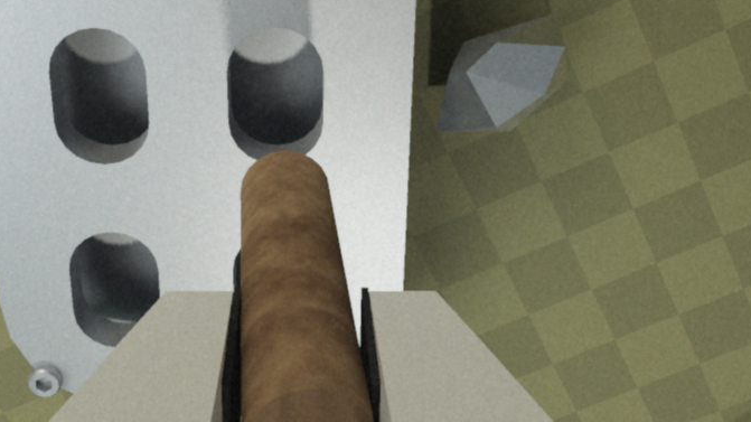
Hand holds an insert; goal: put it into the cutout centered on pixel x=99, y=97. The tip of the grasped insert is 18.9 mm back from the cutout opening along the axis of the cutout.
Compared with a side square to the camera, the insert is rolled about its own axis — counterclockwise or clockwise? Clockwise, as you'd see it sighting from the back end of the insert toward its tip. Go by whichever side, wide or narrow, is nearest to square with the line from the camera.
clockwise
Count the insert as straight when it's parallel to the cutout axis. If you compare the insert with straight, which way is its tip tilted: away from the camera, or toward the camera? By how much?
Away from the camera, 2 degrees
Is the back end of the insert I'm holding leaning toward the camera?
Yes.
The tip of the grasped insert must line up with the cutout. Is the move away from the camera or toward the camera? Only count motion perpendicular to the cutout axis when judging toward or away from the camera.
toward
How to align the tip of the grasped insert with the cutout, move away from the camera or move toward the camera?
toward
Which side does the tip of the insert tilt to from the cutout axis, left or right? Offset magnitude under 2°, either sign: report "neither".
left
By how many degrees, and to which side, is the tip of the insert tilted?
3° to the left
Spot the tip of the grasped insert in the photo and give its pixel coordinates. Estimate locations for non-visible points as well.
(285, 215)
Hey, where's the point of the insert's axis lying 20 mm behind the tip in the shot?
(293, 309)
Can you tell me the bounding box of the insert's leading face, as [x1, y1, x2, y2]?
[244, 153, 325, 274]
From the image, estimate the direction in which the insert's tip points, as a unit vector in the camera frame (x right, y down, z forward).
[-0.06, -0.36, 0.93]
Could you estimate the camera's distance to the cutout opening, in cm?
13.7 cm
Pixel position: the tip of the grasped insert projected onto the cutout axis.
(69, 159)
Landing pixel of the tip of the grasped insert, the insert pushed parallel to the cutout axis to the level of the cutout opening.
(287, 148)
